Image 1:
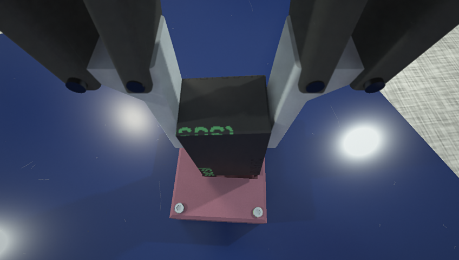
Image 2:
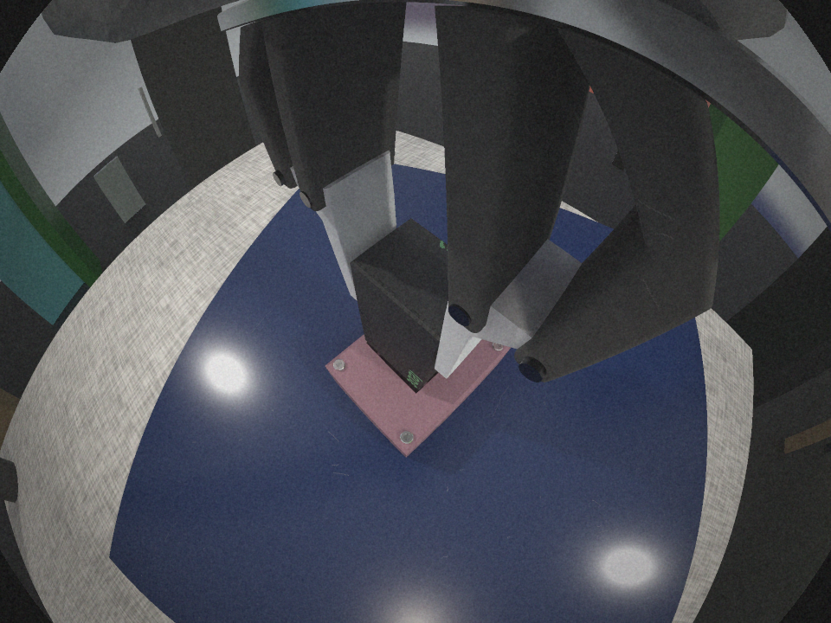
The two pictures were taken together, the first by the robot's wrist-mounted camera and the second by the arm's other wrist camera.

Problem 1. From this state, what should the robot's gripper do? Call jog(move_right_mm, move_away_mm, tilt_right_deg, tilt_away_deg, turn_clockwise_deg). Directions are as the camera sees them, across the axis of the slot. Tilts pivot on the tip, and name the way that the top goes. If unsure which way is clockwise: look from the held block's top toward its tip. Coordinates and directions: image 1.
jog(-0.1, 0.0, 4, -1, 3)
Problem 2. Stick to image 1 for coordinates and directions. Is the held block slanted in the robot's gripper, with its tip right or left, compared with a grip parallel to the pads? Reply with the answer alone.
Right
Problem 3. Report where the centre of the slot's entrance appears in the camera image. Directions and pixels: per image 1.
(230, 157)
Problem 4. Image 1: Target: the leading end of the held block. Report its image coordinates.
(230, 155)
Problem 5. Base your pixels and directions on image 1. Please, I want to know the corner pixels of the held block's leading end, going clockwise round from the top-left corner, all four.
(206, 138), (255, 137), (258, 173), (204, 174)
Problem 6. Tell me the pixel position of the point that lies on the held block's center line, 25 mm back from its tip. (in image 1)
(228, 140)
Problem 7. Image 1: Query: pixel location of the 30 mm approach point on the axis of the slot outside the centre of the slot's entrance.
(231, 140)
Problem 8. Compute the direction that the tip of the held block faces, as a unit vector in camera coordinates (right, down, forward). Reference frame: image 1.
[0.07, 0.44, 0.89]
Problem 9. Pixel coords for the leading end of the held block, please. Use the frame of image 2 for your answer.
(410, 346)
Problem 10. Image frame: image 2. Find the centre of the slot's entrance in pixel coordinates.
(410, 349)
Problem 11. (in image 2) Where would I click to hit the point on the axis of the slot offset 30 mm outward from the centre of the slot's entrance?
(412, 319)
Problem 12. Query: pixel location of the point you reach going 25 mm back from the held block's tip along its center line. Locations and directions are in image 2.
(414, 324)
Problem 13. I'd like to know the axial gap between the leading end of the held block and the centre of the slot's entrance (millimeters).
4.1
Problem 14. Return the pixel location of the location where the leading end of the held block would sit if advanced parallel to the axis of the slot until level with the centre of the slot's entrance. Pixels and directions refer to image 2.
(410, 349)
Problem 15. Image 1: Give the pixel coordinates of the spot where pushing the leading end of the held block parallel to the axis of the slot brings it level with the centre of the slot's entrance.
(230, 157)
